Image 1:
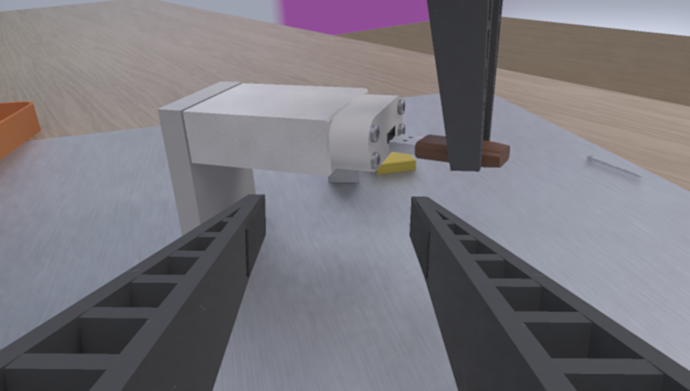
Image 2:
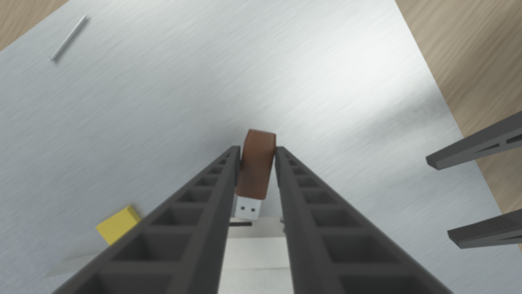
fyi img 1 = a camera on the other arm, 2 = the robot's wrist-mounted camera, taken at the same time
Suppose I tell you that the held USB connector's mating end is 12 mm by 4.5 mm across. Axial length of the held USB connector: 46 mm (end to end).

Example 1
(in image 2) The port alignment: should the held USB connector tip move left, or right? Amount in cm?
0.33 cm left

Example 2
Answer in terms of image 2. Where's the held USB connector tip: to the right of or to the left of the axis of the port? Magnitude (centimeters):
0.33 cm right

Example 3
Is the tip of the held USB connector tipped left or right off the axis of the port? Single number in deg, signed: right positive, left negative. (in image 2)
-10

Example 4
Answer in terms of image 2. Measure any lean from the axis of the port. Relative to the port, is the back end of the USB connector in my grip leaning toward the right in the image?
Yes

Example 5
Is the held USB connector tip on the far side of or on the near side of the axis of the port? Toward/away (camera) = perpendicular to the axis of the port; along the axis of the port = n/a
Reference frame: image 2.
Far side

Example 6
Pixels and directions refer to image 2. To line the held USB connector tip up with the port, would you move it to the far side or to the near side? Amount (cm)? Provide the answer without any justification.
0.22 cm to the near side

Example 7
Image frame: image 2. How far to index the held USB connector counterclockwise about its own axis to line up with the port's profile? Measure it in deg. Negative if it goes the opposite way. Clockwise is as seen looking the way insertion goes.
3
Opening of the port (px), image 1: x=391, y=134
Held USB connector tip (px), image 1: x=395, y=142
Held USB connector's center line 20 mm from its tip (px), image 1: x=440, y=148
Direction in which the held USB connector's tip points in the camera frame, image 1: [-0.86, -0.16, 0.49]
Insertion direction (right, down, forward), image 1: [-0.93, -0.11, 0.34]
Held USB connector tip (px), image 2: x=246, y=217
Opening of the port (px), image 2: x=239, y=224
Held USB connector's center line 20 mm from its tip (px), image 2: x=253, y=181
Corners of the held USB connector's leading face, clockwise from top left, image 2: x=235, y=213, x=257, y=217, x=257, y=221, x=234, y=217
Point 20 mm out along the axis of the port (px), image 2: x=239, y=187
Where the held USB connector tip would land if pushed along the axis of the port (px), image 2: x=246, y=222
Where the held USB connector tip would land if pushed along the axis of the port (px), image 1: x=389, y=142
